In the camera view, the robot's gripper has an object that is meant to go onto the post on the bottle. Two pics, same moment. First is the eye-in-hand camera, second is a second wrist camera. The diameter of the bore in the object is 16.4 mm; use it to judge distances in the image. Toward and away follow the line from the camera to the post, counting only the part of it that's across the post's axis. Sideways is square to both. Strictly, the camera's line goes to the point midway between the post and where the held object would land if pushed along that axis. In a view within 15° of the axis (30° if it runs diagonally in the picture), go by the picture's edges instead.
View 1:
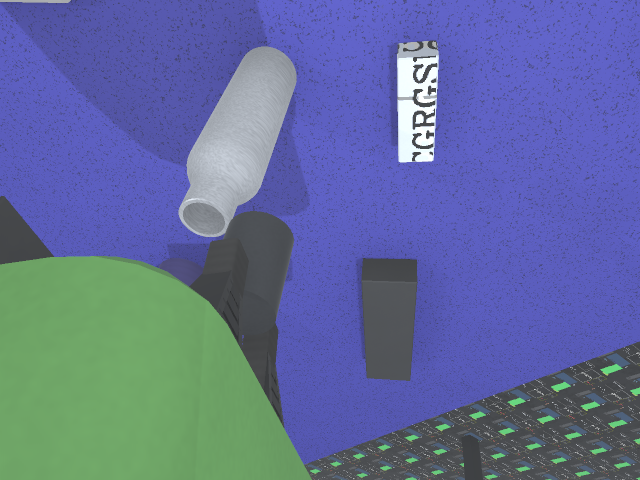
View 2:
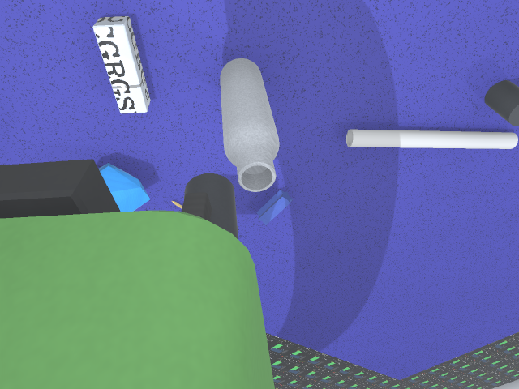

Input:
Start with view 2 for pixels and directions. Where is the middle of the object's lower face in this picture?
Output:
(209, 192)

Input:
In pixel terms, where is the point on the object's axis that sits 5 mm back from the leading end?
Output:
(209, 200)

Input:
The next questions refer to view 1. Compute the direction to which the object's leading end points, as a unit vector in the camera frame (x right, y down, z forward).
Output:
[0.12, -0.70, 0.70]

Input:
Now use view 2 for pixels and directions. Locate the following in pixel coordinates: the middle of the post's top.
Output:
(257, 178)

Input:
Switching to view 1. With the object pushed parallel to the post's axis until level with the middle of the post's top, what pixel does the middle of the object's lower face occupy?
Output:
(265, 219)

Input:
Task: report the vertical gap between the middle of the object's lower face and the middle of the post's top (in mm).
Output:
6.9

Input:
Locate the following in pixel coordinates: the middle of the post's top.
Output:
(203, 219)

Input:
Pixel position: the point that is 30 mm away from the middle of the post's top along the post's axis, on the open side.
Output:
(169, 296)

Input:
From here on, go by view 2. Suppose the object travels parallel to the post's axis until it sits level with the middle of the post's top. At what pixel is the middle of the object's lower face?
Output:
(209, 180)

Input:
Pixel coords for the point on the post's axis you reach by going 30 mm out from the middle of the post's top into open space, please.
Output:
(266, 232)

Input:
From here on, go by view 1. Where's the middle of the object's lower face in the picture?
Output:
(260, 235)

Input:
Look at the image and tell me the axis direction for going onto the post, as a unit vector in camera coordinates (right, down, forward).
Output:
[0.12, -0.70, 0.70]

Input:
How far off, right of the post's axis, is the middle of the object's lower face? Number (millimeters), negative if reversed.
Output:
+17.1

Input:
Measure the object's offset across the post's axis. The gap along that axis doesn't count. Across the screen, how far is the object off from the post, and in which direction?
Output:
17.1 mm to the right

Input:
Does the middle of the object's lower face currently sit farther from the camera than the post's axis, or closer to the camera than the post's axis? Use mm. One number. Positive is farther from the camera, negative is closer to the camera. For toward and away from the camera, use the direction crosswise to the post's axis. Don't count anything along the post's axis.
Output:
-8.9

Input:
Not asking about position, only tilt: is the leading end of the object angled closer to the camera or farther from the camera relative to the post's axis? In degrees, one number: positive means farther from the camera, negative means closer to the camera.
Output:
0
